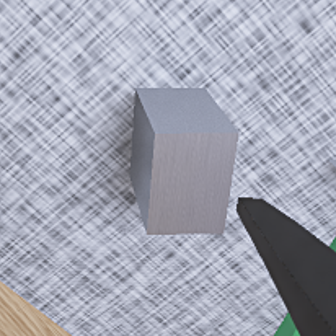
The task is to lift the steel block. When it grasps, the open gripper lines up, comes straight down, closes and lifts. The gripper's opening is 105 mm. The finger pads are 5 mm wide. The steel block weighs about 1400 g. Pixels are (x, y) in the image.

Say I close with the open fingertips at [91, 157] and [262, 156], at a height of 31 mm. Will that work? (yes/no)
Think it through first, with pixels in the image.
Way in: clear.
The fingers overlap it by 33 mm from their tips.
Width at the pads: 44 mm
Once gripped, the pads press on it head-on.
Weight: about 1400 g
Center of mass: [177, 157], 2 mm horizontally from the middle of where it's gripped
The pads can hold that.
Answer: yes
